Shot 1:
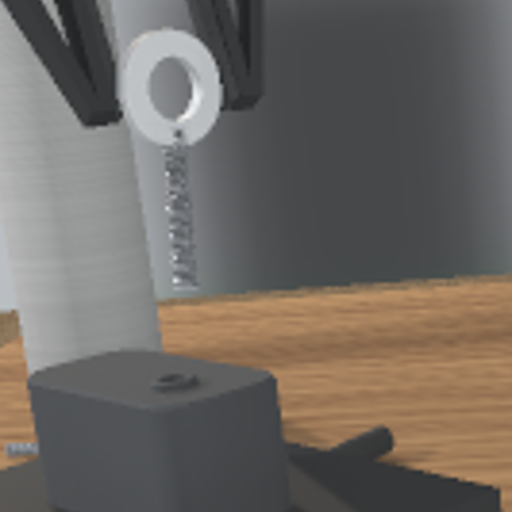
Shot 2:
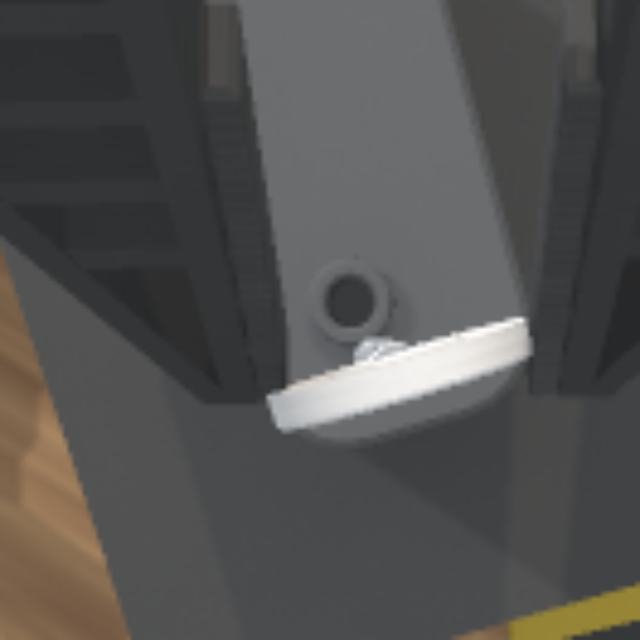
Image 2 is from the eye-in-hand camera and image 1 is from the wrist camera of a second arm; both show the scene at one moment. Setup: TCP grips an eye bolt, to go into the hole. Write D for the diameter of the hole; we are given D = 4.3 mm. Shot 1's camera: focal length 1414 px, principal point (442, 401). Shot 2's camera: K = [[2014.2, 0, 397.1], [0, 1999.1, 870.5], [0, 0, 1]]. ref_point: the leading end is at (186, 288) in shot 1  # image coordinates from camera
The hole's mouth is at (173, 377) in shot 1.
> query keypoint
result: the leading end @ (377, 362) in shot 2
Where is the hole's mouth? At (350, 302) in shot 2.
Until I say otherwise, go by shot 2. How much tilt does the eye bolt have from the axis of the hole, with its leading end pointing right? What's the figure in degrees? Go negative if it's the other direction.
-4
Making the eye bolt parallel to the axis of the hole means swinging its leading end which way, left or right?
right
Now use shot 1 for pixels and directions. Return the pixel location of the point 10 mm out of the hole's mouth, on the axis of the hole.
(165, 317)
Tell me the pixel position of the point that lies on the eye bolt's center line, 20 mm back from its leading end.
(176, 160)
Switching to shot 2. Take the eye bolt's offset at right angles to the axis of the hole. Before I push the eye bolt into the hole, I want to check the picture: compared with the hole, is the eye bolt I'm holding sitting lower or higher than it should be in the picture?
lower
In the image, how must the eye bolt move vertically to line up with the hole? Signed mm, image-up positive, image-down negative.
+5 mm
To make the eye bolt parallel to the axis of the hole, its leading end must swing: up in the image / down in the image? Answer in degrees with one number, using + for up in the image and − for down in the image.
0
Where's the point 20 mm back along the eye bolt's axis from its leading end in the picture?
(391, 369)
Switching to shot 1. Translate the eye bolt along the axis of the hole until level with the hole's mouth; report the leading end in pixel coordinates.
(198, 379)
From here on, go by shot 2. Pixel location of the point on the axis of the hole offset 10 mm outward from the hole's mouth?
(347, 302)
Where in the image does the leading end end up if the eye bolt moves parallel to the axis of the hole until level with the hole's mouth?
(379, 358)
